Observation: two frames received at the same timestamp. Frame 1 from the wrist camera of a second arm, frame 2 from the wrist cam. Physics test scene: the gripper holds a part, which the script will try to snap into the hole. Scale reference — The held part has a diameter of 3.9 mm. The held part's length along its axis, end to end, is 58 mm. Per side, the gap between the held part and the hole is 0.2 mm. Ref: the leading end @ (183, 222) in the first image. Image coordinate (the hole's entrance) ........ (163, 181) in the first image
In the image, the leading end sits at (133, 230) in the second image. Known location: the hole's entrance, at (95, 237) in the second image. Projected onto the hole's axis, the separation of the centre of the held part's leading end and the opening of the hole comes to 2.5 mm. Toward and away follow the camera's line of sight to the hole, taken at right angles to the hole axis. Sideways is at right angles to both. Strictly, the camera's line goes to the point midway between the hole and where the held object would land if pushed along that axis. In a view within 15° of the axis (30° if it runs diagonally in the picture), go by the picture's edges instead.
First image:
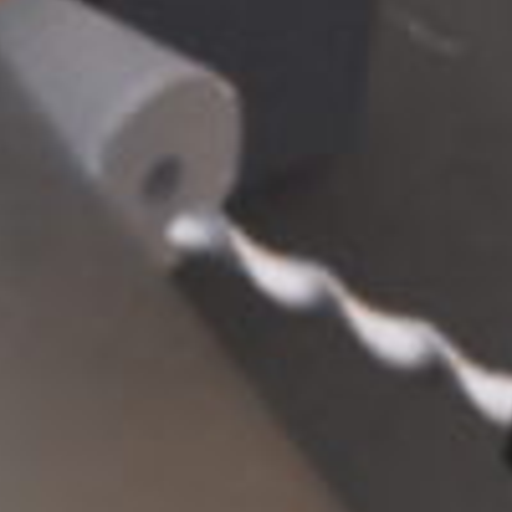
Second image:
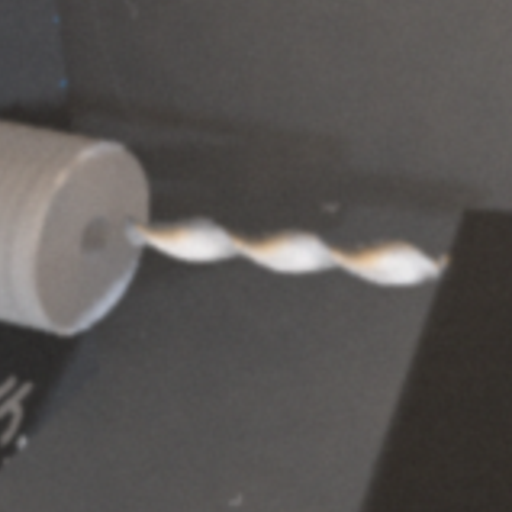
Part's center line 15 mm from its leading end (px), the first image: (342, 309)
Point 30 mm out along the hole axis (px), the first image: (473, 359)
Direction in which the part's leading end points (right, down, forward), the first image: [-0.73, -0.37, 0.58]
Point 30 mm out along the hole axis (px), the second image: (388, 300)
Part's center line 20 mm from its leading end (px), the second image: (325, 253)
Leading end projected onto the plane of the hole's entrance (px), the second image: (110, 226)
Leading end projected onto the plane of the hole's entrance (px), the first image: (159, 208)

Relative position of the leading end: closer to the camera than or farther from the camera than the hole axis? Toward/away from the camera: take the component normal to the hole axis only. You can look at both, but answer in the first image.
Farther

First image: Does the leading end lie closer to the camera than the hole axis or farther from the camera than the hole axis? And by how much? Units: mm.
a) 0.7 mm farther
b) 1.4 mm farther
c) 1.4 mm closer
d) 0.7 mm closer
b

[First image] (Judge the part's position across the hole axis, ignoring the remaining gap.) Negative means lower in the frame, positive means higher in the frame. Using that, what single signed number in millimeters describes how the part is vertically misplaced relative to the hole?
-1.9 mm

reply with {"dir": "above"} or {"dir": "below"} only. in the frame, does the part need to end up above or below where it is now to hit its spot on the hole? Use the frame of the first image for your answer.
{"dir": "above"}

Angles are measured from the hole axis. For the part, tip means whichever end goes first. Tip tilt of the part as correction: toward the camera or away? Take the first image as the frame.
As correction, the tip should be tilted 4° away from the camera.

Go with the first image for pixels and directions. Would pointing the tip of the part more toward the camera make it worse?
Yes
